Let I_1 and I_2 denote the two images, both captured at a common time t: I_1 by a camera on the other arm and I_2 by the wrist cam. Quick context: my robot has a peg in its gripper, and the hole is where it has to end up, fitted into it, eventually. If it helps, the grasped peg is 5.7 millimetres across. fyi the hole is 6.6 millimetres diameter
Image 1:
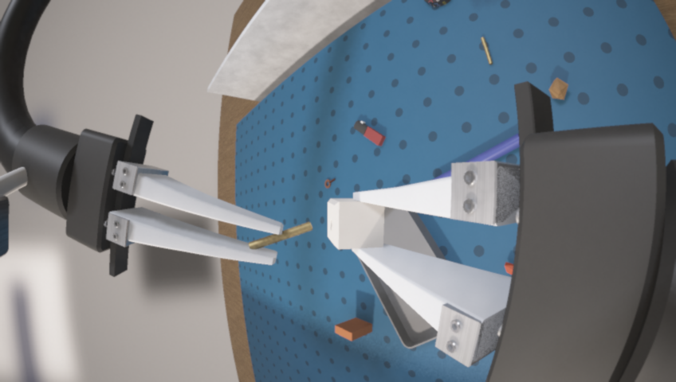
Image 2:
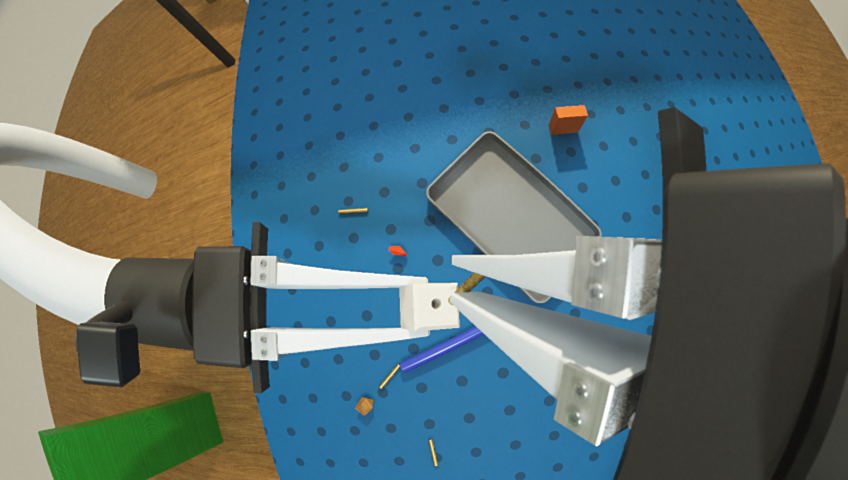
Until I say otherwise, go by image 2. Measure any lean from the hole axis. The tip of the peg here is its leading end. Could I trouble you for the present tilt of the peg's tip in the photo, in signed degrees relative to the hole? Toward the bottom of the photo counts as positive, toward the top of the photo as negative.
+19°
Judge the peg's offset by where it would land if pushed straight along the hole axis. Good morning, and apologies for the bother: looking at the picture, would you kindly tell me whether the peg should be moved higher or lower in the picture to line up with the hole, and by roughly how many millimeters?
Lower, by 1.2 mm
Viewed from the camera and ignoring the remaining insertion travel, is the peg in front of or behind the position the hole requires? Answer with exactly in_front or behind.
behind
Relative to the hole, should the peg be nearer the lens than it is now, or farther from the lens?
Nearer
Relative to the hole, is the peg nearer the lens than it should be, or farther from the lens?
Farther
